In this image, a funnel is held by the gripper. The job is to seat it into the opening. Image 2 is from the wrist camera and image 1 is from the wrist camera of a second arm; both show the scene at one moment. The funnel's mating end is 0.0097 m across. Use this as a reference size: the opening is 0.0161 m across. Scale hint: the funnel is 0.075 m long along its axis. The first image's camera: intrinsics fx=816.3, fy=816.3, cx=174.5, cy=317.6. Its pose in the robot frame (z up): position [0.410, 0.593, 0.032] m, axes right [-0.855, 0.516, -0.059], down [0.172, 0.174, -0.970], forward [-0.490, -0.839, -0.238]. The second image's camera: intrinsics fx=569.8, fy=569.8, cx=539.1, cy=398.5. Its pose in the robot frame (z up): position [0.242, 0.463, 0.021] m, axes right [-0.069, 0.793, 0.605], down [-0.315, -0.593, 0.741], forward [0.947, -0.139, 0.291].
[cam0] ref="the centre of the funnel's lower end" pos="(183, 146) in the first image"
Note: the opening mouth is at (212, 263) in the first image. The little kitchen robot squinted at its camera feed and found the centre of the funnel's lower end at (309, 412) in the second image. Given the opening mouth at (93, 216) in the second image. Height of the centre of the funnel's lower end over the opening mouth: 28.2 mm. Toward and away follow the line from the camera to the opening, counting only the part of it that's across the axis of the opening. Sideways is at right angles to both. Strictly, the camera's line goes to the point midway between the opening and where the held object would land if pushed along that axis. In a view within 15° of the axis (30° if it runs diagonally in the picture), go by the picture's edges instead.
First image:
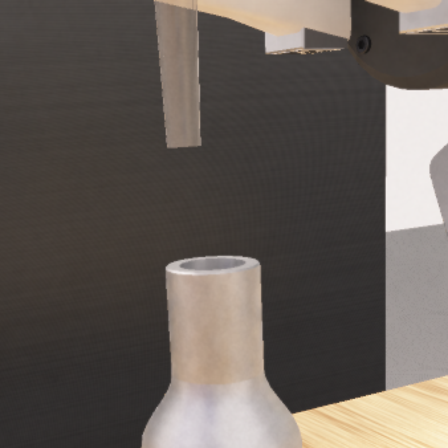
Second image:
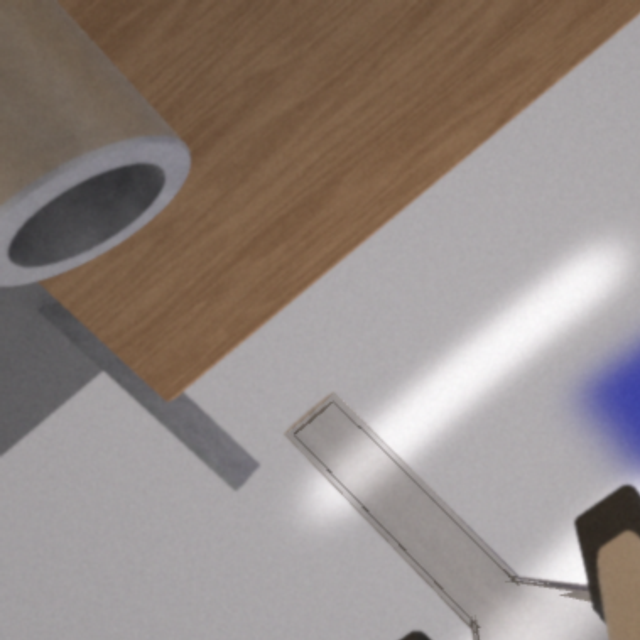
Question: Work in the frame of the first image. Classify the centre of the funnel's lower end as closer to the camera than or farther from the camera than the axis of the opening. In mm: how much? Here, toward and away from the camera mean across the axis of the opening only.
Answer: 2.1 mm closer
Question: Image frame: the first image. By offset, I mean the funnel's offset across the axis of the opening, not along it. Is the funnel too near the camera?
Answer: Yes
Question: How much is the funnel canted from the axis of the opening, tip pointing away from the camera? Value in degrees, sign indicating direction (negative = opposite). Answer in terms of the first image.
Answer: 0.0
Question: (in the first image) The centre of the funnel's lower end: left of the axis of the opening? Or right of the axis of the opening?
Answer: Left
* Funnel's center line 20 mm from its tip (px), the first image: (178, 55)
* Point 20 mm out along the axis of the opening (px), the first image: (208, 180)
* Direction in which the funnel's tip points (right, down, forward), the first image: [0.06, 0.97, 0.24]
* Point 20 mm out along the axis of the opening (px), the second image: (245, 369)
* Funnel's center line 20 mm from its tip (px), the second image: (417, 523)
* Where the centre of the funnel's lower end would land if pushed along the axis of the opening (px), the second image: (121, 221)
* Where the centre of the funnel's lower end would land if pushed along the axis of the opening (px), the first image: (190, 266)
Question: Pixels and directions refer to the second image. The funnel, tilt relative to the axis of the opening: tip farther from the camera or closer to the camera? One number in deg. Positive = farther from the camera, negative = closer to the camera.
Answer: 0.0
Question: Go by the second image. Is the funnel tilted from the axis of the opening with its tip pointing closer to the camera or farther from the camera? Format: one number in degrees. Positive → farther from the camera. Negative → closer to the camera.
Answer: 0.0
